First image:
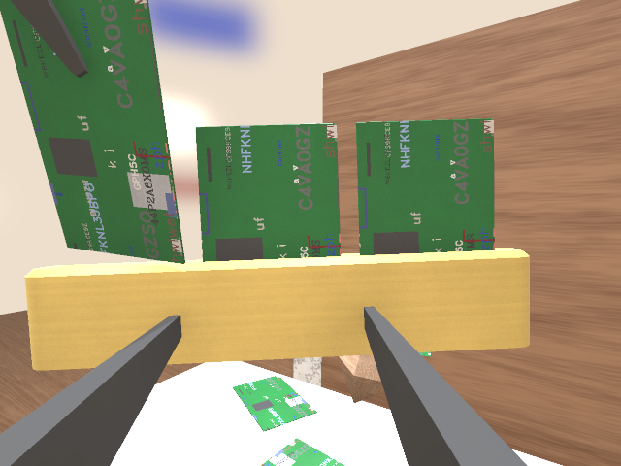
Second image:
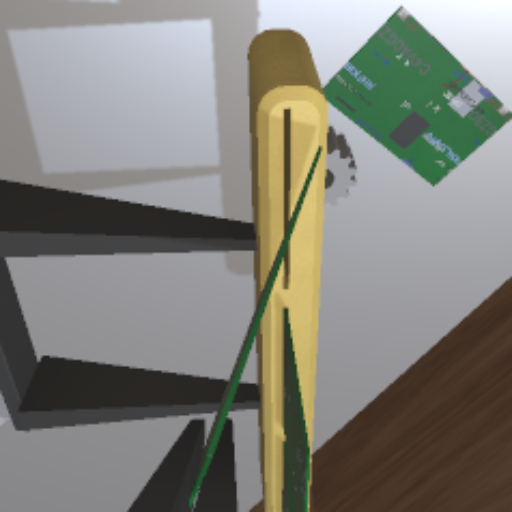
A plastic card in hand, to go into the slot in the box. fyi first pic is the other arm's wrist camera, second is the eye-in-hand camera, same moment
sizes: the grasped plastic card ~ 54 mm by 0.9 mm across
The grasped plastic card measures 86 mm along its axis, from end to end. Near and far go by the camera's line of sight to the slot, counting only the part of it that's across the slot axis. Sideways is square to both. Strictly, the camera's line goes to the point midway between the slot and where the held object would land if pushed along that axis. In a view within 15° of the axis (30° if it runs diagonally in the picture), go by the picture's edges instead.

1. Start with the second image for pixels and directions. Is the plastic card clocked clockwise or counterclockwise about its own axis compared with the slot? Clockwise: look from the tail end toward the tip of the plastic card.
clockwise
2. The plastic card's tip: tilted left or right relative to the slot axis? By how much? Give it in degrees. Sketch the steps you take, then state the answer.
Tip at (287,230)
50 mm back along its center line: (234,376)
If it were straight, that would be at (313,373)
The difference has a component of 78.9 px left
At about 4.9 px/mm, that's 78.9 / 4.9 = 16.1 mm
Its tail end leans asin(16.1 / 50) = 19° that way, so its tip points right
So: 19° right
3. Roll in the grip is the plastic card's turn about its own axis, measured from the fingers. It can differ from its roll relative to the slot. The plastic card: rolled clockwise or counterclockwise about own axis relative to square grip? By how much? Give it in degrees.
17° clockwise
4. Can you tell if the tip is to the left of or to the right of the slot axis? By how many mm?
0.7 mm left
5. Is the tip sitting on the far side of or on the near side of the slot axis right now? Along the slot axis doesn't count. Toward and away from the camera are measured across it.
far side
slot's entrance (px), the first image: (113,265)
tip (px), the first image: (123,255)
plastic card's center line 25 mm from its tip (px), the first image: (110,191)
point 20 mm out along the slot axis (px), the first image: (109,213)
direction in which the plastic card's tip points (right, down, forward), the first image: [-0.02, 0.93, 0.37]
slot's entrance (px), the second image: (286,208)
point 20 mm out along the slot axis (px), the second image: (295,255)
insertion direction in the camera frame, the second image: [-0.12, -0.65, 0.75]
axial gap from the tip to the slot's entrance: 3.7 mm
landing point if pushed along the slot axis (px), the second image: (286,221)
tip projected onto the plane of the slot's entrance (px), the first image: (124,264)
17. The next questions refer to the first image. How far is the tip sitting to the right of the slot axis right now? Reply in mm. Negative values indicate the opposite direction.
3.6
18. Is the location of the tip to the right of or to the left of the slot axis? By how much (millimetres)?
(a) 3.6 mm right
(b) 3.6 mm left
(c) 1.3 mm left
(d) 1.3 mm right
a
